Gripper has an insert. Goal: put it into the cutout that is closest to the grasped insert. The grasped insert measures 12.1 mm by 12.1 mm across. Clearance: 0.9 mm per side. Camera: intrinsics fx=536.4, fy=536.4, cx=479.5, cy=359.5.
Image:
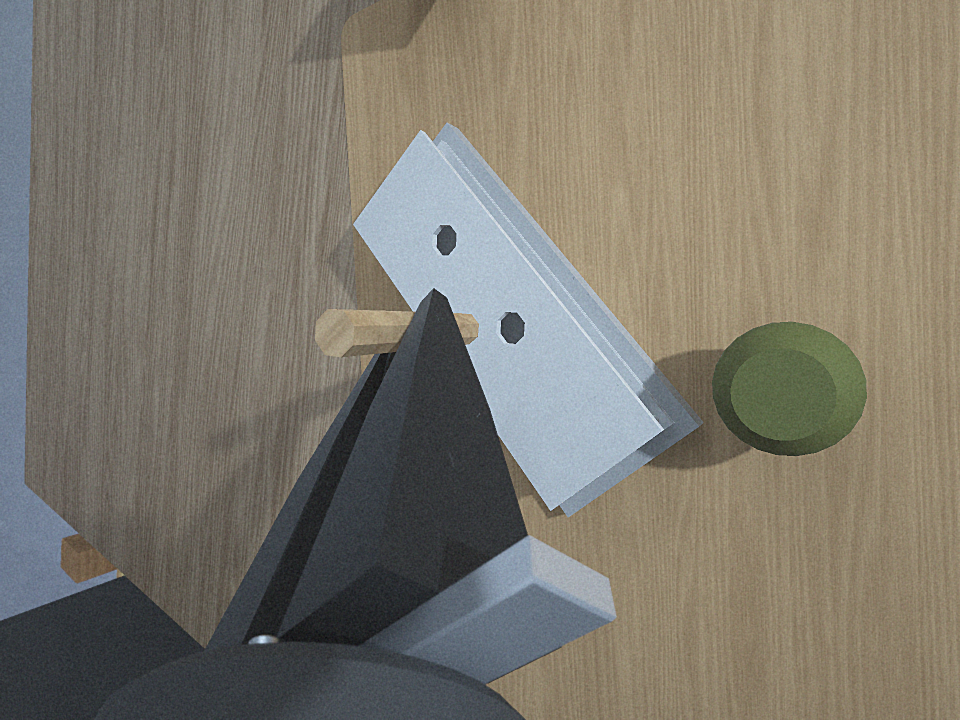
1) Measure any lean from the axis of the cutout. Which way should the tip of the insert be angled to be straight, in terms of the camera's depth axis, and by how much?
Toward the camera, 10°
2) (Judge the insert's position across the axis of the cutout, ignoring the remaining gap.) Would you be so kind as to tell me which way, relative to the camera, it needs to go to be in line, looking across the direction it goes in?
Toward the camera
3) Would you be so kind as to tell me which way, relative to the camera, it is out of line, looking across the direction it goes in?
Away from the camera
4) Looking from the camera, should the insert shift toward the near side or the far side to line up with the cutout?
Near side
